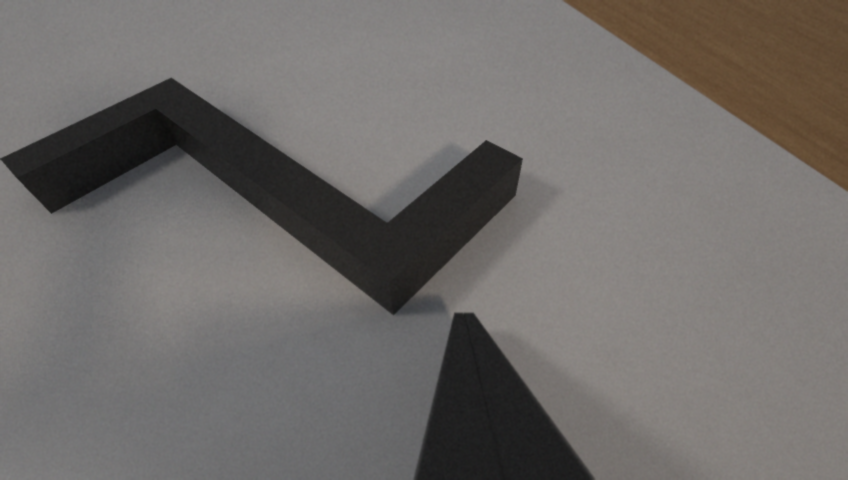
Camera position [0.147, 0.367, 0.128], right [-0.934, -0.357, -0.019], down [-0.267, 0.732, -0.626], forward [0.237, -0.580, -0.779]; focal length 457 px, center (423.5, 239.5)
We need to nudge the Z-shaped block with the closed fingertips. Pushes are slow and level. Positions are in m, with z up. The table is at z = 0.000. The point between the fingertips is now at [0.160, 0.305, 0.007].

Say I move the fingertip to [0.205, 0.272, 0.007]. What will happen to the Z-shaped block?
It slides, and turns counterclockwise by about 10° (seen from above).
